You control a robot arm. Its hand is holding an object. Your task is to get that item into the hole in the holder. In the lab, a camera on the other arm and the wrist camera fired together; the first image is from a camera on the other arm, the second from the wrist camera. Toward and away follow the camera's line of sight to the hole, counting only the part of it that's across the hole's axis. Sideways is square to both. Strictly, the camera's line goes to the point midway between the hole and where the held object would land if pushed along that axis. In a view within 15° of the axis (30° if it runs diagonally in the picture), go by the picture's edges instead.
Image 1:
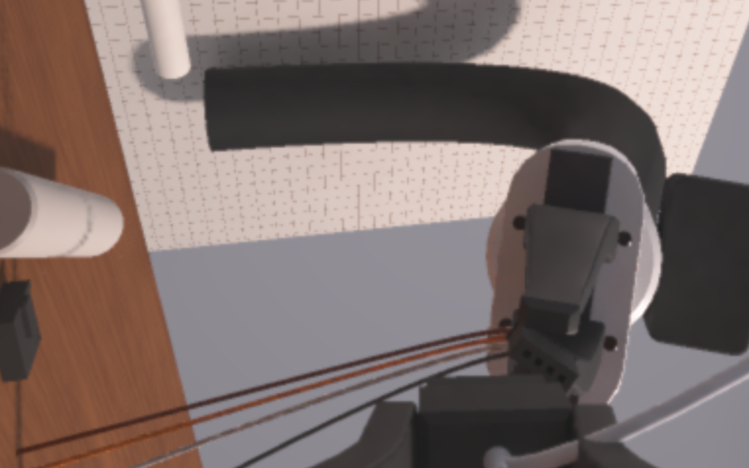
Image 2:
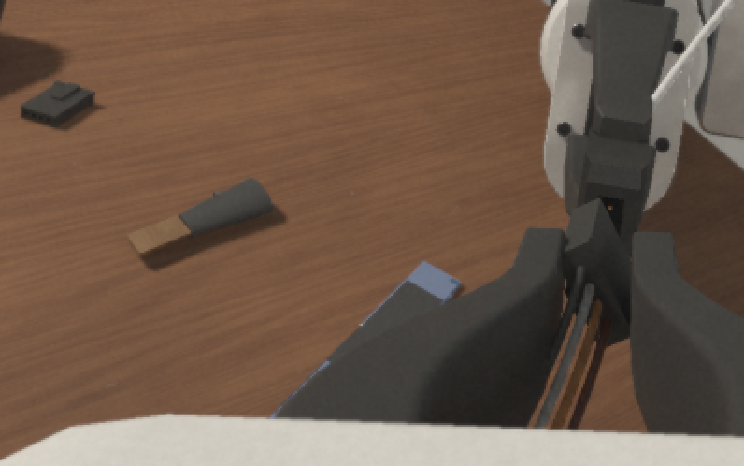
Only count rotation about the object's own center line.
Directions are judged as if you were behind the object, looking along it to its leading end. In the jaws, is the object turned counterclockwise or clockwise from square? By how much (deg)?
counterclockwise, 27°

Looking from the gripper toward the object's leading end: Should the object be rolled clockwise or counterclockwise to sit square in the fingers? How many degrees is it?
clockwise, 27°

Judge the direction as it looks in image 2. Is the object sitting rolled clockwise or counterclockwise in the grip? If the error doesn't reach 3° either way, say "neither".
counterclockwise

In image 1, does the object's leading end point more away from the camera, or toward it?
toward
